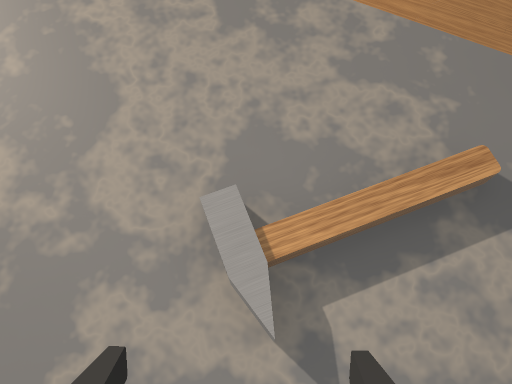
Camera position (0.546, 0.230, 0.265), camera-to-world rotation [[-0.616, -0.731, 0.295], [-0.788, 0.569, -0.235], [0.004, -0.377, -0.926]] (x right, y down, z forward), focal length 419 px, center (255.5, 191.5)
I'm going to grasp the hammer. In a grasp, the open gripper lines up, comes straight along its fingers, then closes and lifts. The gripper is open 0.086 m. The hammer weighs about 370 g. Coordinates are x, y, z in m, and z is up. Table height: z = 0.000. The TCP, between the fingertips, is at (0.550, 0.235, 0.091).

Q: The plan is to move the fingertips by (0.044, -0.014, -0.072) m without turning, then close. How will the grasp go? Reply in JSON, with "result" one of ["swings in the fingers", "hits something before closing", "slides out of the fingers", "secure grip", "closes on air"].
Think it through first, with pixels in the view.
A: Open fingertips: (143, 280) and (290, 283)
Their height above the table: 0.019 m
Way in: clear.
The fingers overlap it by 0.011 m from their tips.
Width at the pads: 0.022 m
Once gripped, the pads press on it about 15° from head-on.
Weight: about 370 g
Center of mass: (254, 245)
The pads can hold that.
Answer: {"result": "secure grip"}
